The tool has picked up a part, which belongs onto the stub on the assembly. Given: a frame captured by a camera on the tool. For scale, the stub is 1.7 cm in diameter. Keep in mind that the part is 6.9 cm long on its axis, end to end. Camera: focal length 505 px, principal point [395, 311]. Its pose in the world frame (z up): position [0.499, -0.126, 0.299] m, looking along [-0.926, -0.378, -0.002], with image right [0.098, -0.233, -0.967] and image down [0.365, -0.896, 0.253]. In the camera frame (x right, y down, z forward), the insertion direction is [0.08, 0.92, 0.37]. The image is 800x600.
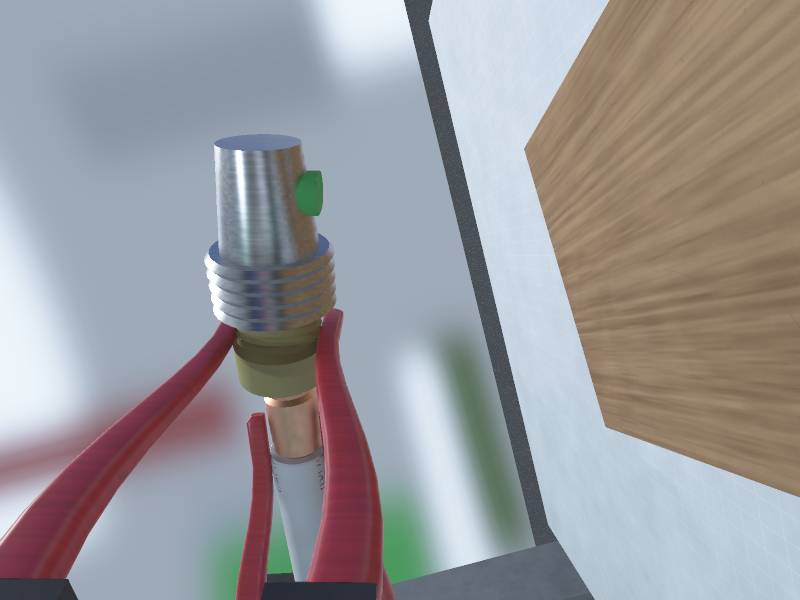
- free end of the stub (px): [289, 389]
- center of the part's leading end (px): [284, 370]
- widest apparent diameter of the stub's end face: 44 px
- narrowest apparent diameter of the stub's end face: 21 px
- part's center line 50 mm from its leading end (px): [266, 216]
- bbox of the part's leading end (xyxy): [238, 346, 328, 398]
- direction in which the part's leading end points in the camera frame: [-0.02, 0.87, 0.49]
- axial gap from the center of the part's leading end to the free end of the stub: 8.3 mm
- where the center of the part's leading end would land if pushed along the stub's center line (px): [288, 393]
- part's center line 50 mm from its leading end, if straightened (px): [255, 210]
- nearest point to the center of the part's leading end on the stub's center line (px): [285, 366]

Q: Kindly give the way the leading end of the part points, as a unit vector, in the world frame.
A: [-0.14, -0.96, 0.24]

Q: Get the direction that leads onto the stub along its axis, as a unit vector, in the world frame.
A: [0.00, -0.99, 0.16]

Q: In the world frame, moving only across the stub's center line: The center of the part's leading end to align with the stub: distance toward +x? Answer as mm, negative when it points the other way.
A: -2.7

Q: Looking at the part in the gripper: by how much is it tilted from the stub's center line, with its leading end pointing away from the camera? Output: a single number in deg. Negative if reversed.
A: 8.6

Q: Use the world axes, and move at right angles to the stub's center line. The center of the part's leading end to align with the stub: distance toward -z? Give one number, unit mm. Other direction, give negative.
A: 0.3

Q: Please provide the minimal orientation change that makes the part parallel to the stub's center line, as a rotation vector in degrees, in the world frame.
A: [5, 1, 8]

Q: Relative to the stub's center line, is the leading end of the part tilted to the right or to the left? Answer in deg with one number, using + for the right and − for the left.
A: -3.1

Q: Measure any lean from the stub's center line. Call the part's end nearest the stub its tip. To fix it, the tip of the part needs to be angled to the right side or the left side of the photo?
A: It needs to be angled to the right side.

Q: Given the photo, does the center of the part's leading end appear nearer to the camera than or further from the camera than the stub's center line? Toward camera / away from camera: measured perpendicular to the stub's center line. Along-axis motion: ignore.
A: nearer
